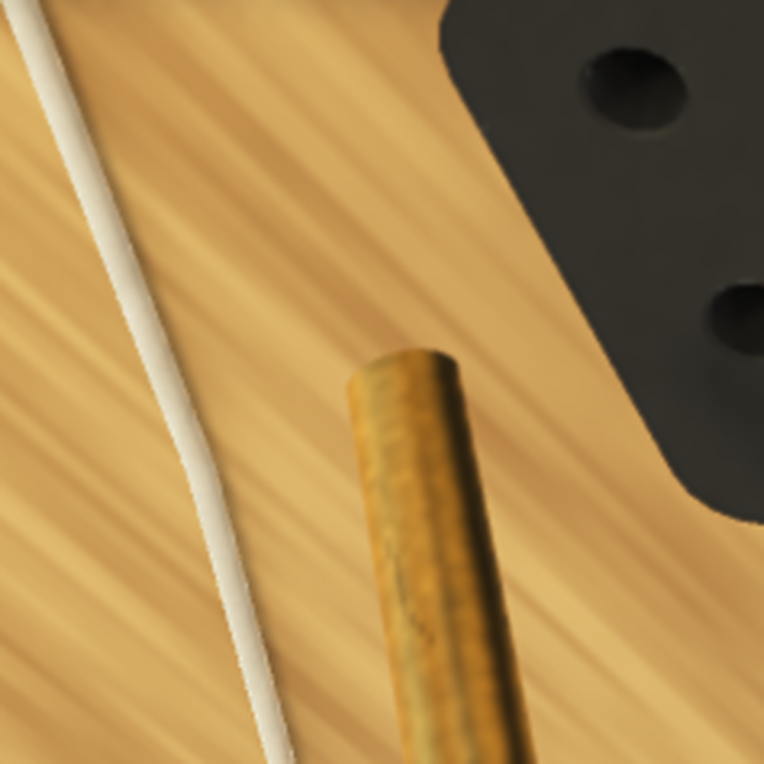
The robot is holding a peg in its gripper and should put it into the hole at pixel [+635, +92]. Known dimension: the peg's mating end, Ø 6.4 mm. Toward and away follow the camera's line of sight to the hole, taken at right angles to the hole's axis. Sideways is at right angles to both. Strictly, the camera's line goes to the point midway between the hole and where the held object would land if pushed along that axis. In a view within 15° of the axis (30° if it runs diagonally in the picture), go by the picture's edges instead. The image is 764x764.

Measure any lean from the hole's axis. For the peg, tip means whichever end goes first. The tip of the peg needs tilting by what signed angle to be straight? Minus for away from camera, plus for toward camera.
-5°
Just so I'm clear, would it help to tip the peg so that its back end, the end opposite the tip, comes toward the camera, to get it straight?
Yes
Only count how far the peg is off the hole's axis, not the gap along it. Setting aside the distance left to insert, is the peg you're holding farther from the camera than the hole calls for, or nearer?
Farther
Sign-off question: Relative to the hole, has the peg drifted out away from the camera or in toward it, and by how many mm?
Out away from the camera, 7.8 mm
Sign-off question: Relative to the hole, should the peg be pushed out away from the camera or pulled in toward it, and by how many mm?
In toward the camera, 7.8 mm
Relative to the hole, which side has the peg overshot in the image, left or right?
Left
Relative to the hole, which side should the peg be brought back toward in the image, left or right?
Right
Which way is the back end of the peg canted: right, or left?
It's canted right.
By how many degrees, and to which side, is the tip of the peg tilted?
30° to the left
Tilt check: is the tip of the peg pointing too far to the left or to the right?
left
